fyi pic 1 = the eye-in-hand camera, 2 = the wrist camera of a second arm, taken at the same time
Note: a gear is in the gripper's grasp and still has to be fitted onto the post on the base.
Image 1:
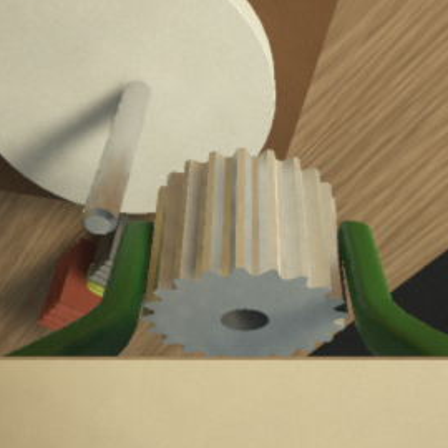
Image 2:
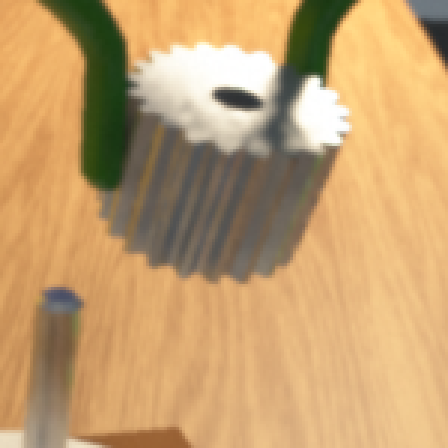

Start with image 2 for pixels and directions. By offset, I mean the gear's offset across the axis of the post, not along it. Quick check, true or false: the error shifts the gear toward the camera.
False
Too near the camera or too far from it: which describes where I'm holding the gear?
Too far from it.
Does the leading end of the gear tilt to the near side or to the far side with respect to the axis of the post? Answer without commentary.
far side
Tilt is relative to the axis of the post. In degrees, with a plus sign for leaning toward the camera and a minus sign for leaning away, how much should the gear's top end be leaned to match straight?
-10°
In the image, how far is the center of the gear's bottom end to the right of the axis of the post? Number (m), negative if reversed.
+0.018
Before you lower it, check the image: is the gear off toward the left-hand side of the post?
No
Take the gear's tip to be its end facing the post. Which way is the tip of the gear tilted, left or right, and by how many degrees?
Left, 7 degrees
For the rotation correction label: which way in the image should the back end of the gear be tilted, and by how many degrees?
Left, 7°
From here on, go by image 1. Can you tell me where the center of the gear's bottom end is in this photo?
(245, 205)
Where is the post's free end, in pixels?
(97, 224)
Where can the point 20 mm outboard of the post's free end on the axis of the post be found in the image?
(71, 313)
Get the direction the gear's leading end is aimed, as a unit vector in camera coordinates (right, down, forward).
[0.00, -0.72, 0.70]
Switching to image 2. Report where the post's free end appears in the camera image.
(59, 294)
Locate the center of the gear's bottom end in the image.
(195, 220)
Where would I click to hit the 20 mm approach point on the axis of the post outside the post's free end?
(73, 159)
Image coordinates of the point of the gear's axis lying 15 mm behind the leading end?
(224, 135)
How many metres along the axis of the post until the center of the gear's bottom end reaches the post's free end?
0.003 m
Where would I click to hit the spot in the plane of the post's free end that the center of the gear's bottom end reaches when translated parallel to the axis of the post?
(192, 240)
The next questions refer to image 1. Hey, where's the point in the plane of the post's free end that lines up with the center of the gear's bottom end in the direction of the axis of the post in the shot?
(245, 193)
